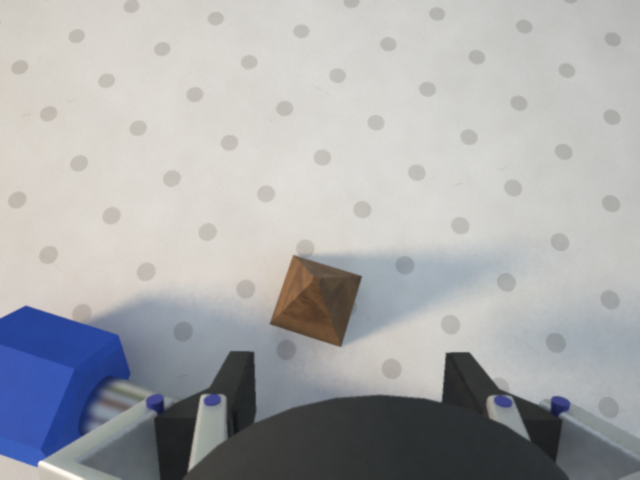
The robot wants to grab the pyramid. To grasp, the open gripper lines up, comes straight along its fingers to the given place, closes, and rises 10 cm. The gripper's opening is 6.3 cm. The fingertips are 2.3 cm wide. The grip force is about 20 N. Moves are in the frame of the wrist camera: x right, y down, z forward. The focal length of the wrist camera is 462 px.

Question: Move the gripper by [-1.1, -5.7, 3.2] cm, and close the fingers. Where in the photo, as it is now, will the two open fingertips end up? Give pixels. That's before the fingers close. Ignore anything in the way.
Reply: [238, 215] and [393, 216]

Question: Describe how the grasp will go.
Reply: The fingers miss it, and close on air.
